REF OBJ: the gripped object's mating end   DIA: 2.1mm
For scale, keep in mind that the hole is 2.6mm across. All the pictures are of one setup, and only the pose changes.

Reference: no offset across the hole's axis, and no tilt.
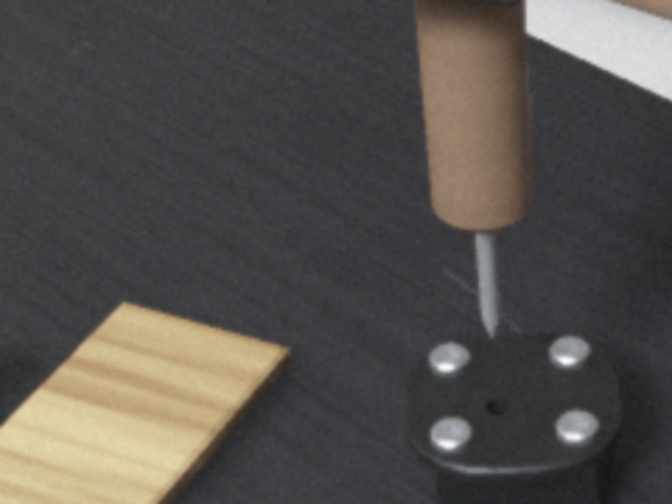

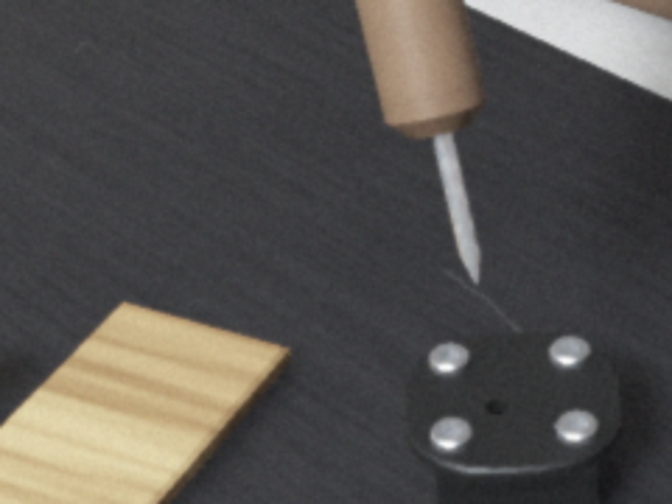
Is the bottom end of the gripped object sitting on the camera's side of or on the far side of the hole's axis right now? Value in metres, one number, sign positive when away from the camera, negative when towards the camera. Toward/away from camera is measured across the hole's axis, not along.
-0.0045
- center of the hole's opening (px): [496, 407]
